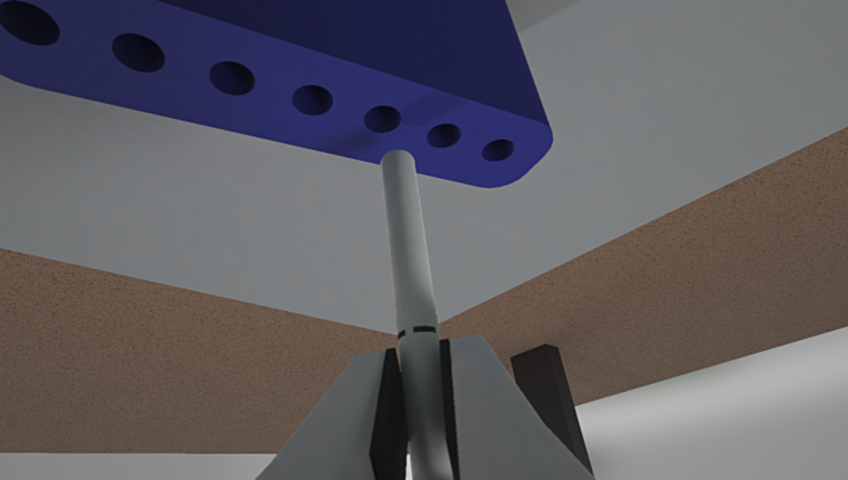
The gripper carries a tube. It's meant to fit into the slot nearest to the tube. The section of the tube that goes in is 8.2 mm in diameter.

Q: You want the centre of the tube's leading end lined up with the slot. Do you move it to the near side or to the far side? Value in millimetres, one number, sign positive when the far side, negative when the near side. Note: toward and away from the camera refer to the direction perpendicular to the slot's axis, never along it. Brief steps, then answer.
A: Leading end at (396, 159), slot at (382, 119)
Gap along the axis ≈ 10.9 mm
Pushed straight in, it lands at (392, 126)
Its miss has a component of 8.6 px to the far side
Scale that way ≈ 2.86 px/mm
Offset = 8.6 / 2.86 = 3.0 mm
Final answer: -3.0
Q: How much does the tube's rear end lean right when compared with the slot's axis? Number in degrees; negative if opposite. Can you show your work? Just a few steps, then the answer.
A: Leading end at (396, 159)
50 mm back along its center line: (421, 361)
If it were straight, that would be at (424, 360)
The difference has a component of 2.5 px left
At about 5.23 px/mm, that's 2.5 / 5.23 = 0.5 mm
Its rear end leans asin(0.5 / 50) = 1° that way, so its leading end points right
Final answer: -1
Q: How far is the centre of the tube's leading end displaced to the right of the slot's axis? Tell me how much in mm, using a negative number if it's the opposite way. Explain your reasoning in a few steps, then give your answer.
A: Leading end at (396, 159), slot at (382, 119)
Gap along the axis ≈ 10.9 mm
Pushed straight in, it lands at (392, 126)
Its miss has a component of 8.8 px right
Scale that way ≈ 3.99 px/mm
Offset = 8.8 / 3.99 = 2.2 mm
Final answer: 2.2
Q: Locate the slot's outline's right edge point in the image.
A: (401, 117)
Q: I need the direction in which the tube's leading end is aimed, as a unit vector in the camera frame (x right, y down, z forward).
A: [-0.12, -0.85, 0.51]
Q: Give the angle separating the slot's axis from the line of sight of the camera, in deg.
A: 45°
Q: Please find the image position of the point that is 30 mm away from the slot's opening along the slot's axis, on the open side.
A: (394, 219)
